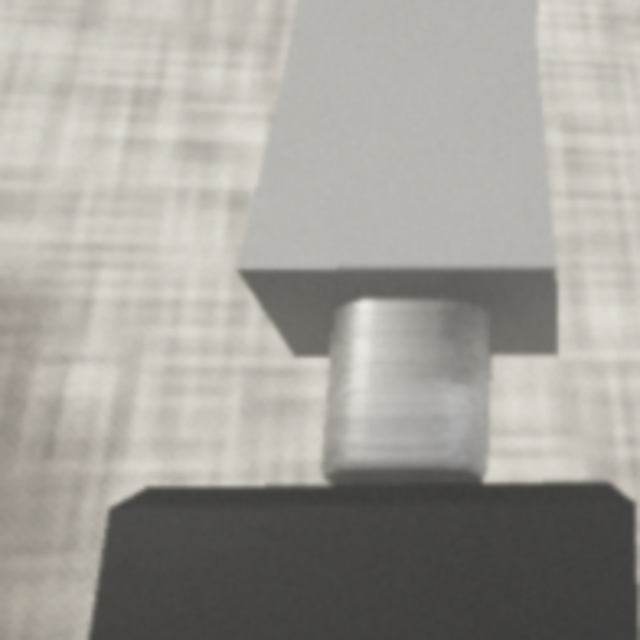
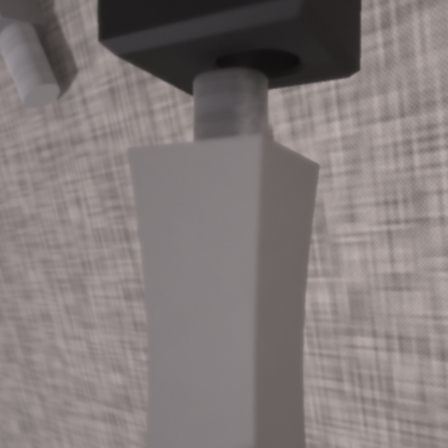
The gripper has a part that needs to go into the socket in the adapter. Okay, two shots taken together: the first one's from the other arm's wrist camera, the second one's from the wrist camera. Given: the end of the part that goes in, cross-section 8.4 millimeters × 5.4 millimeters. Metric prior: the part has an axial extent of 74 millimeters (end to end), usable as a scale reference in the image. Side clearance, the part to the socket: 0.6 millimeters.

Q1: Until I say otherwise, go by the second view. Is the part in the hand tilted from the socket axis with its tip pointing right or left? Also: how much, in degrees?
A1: 0°
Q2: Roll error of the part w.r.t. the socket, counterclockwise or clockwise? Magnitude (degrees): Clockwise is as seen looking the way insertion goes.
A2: 0°
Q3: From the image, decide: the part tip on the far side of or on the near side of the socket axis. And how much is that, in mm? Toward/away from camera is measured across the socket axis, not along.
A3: 0 mm
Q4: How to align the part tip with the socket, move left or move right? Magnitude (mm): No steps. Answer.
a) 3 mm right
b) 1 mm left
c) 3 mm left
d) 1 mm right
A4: a
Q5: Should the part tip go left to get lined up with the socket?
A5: no
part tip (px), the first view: (404, 478)
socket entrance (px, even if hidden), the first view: (356, 516)
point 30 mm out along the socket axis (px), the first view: (389, 12)
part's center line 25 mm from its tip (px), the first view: (427, 48)
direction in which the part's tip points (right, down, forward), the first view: [0.00, 0.88, -0.47]
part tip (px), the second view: (230, 78)
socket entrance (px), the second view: (257, 66)
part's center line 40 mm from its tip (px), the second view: (229, 437)
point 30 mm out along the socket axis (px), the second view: (257, 337)
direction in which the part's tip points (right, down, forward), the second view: [0.01, -1.00, -0.06]
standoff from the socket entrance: 2 mm
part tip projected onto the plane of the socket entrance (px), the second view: (230, 64)
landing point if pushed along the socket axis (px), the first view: (402, 510)
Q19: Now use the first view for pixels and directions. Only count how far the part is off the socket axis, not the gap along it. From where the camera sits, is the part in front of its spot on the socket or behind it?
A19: in front
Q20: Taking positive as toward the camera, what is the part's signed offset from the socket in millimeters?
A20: +2 mm
